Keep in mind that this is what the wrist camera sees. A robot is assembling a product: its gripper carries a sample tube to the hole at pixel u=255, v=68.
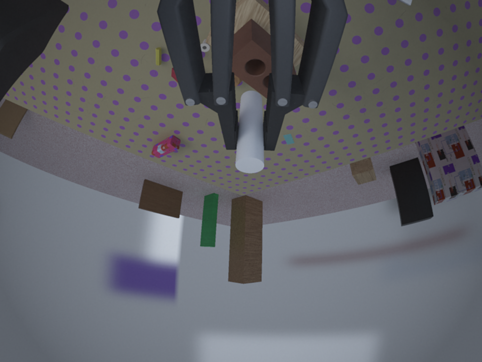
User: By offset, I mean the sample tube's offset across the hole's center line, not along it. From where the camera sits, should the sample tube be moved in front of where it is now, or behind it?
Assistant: in front
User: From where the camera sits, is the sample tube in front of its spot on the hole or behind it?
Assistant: behind
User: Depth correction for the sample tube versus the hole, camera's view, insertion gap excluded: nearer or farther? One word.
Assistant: nearer
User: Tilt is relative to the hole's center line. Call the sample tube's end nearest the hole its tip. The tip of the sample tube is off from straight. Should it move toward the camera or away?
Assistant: toward
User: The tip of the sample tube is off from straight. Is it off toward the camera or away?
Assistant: away
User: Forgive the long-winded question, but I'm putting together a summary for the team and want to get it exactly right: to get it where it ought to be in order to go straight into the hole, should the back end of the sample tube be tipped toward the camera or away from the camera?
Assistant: Away
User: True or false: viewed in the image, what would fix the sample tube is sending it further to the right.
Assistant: True
